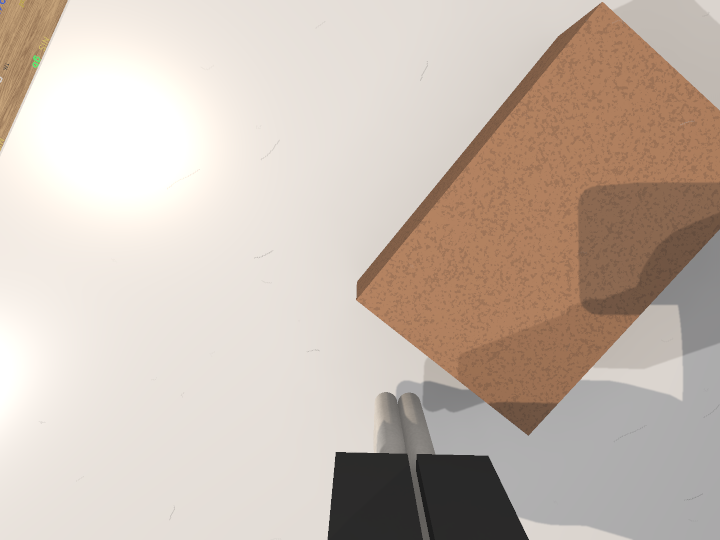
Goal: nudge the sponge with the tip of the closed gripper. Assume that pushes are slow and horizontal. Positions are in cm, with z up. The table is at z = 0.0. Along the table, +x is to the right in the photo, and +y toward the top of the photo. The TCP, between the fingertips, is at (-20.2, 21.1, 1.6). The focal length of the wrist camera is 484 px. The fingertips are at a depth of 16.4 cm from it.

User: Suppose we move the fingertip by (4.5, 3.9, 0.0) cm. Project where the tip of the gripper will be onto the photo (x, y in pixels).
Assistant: (535, 310)

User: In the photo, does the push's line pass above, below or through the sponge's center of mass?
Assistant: Below it

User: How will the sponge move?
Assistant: It slides, and turns counterclockwise by about 15° (seen from above).

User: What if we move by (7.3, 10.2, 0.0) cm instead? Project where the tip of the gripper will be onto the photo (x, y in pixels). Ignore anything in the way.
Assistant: (641, 107)
